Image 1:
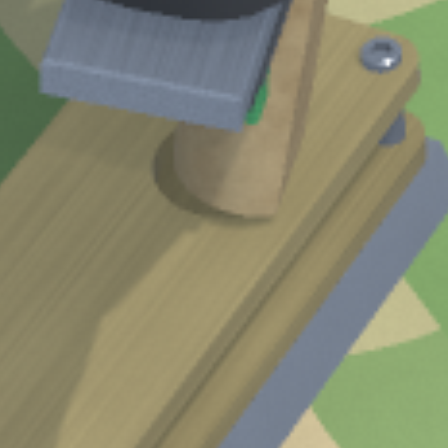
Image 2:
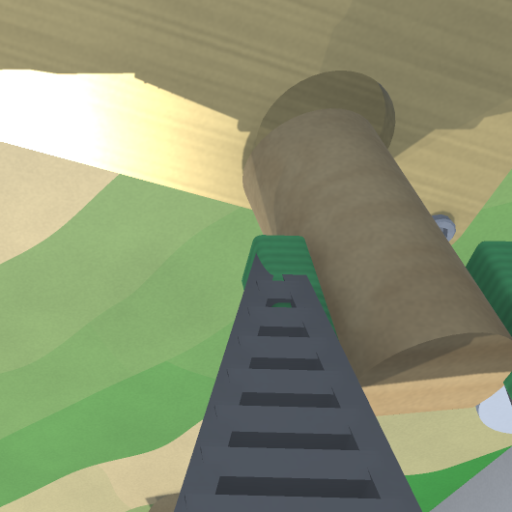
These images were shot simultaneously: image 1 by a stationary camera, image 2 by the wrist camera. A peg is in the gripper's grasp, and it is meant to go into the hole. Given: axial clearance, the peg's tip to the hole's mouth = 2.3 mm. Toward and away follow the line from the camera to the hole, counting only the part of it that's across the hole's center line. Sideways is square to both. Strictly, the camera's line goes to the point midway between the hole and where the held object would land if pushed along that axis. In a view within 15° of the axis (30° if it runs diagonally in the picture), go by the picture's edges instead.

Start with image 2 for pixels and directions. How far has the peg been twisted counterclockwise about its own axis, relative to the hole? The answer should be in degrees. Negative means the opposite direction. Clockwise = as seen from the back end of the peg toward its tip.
16

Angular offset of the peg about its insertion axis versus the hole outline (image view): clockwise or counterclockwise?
counterclockwise

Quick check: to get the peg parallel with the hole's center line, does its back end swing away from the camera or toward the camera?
toward

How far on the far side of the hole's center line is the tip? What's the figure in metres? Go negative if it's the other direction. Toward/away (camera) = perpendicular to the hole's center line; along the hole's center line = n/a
0.001
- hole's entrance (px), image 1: [229, 161]
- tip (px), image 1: [248, 164]
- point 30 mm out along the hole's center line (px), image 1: [206, 2]
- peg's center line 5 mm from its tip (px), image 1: [252, 137]
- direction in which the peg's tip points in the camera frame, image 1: [-0.11, 0.67, 0.74]
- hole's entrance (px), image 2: [324, 137]
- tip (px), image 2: [308, 164]
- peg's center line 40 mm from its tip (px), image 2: [418, 366]
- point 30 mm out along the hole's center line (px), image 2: [399, 239]
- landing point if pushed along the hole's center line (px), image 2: [304, 158]
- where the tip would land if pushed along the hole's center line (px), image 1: [249, 176]
